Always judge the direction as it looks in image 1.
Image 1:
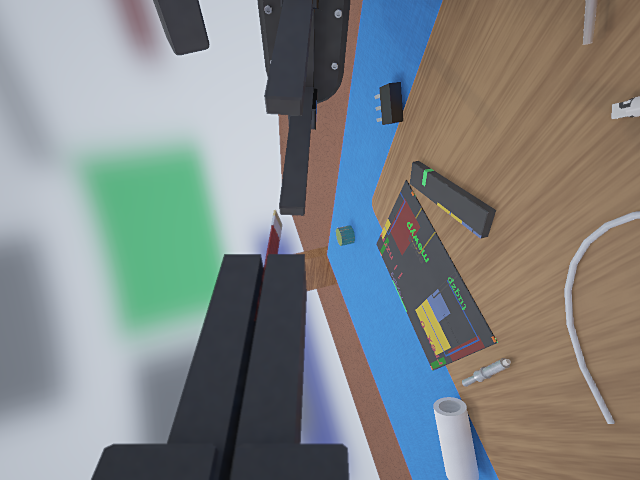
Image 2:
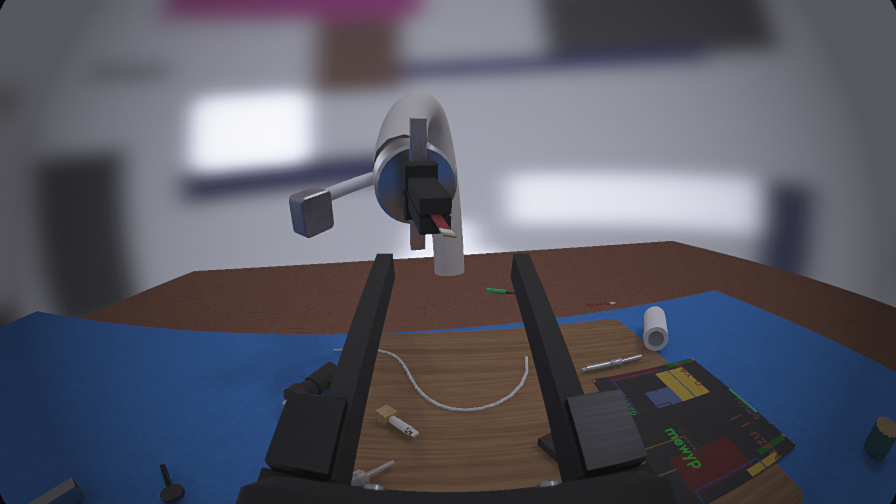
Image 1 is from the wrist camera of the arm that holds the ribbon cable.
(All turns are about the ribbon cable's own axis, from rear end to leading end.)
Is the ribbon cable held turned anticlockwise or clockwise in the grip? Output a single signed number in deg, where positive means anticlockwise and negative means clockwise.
14
